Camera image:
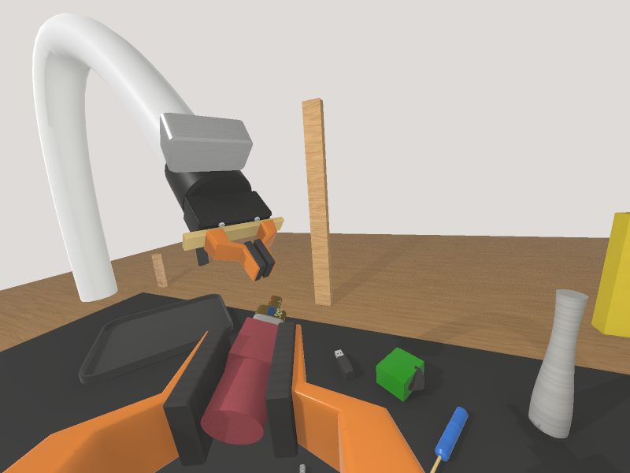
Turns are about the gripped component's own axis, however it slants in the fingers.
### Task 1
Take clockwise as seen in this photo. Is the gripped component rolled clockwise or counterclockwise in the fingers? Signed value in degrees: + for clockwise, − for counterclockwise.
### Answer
+20
